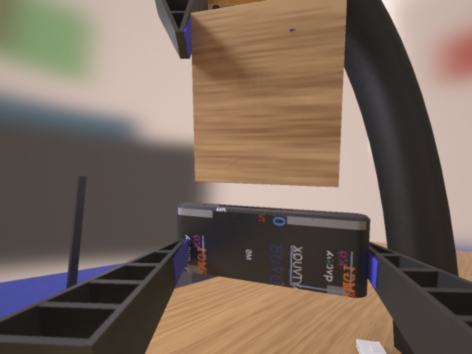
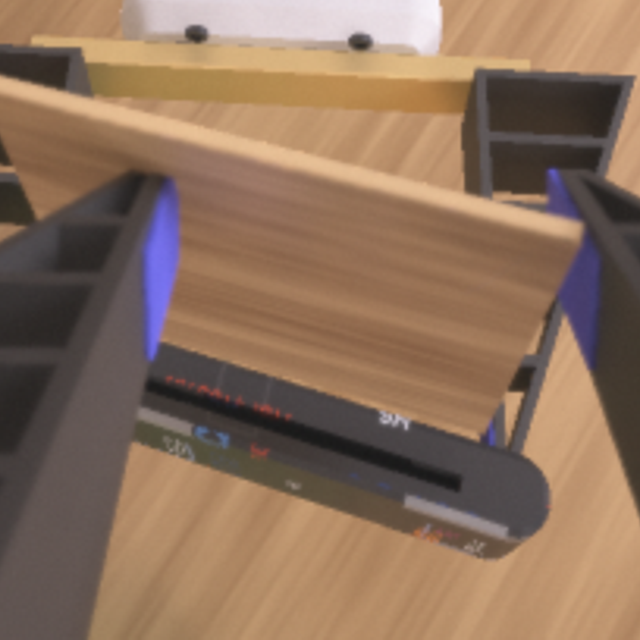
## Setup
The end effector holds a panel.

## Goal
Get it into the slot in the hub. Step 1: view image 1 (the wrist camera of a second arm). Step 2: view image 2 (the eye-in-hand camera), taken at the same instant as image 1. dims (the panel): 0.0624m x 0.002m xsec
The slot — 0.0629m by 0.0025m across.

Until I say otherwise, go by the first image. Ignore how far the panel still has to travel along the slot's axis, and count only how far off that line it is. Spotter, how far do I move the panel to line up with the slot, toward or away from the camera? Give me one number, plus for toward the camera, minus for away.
-5.3 mm

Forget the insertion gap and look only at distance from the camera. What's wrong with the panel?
Too close to the camera.

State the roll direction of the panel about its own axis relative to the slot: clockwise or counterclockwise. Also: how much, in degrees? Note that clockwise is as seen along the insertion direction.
counterclockwise, 1.0°

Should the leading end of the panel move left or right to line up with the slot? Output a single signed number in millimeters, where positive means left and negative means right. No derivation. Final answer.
-2.3

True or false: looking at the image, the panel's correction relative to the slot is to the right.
True

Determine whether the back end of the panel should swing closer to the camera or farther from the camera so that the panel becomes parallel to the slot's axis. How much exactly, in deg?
farther, 2.9°

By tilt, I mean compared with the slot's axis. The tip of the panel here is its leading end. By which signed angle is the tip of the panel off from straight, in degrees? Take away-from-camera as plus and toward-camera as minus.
+2.9°

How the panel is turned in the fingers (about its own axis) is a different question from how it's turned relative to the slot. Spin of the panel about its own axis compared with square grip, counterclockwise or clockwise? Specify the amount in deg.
clockwise, 14.2°

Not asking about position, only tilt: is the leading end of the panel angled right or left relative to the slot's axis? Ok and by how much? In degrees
right, 0.4°

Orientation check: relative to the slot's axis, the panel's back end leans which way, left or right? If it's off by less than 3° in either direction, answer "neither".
neither
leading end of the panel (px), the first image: [261, 183]
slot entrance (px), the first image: [266, 208]
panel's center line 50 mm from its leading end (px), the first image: [262, 63]
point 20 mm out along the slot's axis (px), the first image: [267, 164]
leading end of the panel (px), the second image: [277, 366]
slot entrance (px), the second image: [262, 419]
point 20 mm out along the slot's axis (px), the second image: [257, 391]
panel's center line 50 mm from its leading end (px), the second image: [271, 240]
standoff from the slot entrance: 11.9 mm
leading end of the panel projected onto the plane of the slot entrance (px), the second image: [279, 384]
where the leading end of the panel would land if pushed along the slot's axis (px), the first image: [261, 211]
